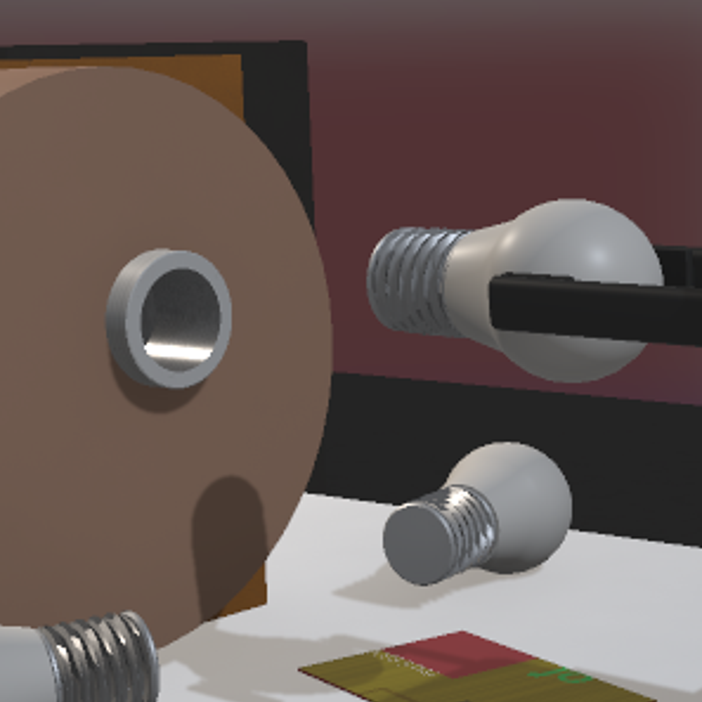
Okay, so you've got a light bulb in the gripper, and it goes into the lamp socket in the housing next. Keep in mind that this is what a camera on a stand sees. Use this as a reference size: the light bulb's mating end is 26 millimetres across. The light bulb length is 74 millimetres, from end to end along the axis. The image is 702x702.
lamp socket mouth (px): (181, 320)
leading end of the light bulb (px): (400, 279)
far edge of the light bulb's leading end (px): (433, 282)
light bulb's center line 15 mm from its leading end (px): (446, 282)
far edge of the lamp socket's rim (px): (220, 322)
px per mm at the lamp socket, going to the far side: 3.0
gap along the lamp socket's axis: 66.3 mm
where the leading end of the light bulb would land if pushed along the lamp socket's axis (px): (216, 267)

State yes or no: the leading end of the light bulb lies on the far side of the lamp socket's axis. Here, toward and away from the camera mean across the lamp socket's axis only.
yes

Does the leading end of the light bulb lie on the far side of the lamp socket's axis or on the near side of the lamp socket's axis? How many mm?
far side, 10.5 mm
